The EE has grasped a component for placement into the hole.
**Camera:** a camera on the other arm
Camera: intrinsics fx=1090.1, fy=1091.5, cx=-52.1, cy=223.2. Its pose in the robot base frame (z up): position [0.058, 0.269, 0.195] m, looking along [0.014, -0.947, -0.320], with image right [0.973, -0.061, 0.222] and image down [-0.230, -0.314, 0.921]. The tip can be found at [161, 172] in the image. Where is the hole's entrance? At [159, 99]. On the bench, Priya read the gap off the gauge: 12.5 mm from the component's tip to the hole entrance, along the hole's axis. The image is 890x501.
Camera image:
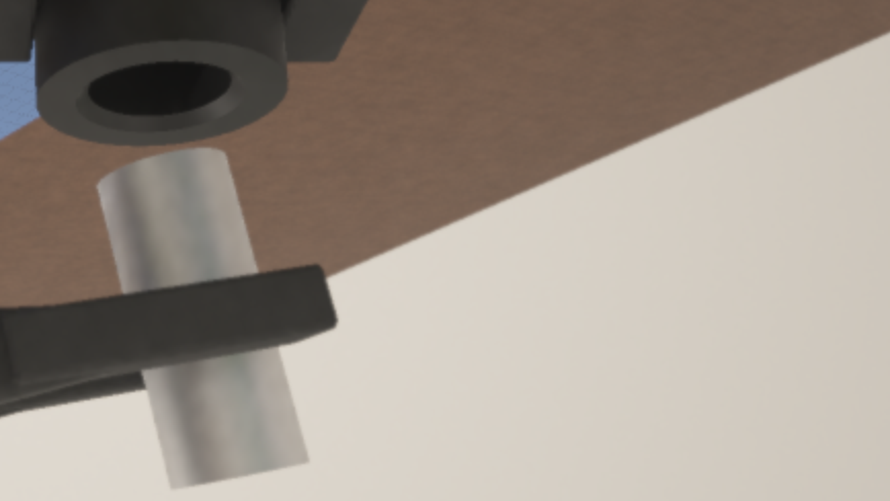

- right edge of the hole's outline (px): [232, 93]
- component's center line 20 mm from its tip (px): [199, 321]
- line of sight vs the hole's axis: 65.6 degrees
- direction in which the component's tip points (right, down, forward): [-0.19, -0.95, 0.25]
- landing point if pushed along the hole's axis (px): [155, 84]
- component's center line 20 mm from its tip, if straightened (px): [170, 323]

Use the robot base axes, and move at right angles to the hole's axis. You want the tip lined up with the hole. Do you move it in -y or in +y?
-y

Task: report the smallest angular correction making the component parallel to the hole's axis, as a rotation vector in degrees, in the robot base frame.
[-4, -11, -1]

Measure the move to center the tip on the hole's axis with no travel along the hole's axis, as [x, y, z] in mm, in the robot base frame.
[1.1, -4.6, 0.3]

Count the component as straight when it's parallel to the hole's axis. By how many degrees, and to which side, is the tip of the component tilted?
10.2° to the left

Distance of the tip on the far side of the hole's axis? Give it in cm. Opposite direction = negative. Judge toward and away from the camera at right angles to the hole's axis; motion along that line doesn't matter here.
-0.48

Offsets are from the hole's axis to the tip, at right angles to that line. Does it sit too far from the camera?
No.

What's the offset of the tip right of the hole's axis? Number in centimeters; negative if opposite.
-0.04

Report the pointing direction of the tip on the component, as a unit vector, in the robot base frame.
[0.03, 0.07, -1.00]

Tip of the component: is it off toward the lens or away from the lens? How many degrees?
Toward the lens, 5.7°

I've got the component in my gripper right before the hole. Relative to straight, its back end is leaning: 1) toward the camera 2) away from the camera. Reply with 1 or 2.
2

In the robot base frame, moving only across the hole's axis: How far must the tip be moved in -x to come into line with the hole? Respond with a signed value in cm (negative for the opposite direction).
-0.11
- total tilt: 11.7 degrees
